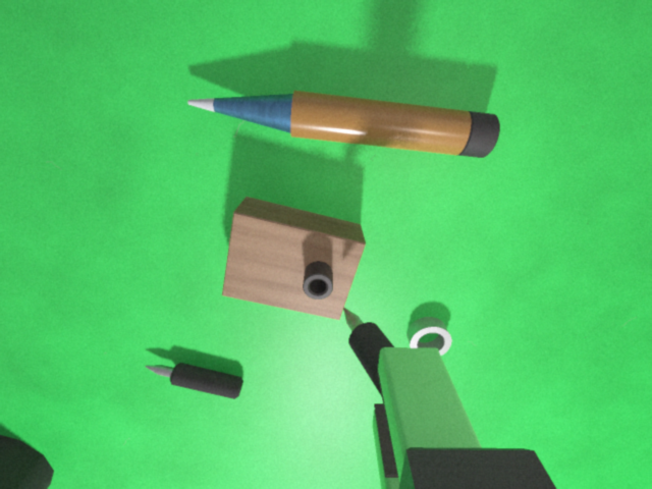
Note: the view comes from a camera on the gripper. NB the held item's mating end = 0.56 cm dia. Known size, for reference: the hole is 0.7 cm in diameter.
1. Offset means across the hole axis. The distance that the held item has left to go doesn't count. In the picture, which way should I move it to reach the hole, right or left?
left

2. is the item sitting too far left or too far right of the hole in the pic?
too far right

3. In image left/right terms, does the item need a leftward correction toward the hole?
Yes

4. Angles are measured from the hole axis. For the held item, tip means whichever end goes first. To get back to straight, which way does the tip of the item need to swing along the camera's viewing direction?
Away from the camera

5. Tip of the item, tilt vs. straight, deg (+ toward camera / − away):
1.7°

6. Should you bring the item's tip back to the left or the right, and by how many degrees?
The right, 21.1°

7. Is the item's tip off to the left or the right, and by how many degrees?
The left, 21.1°

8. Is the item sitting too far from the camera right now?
Yes

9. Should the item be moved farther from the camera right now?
No
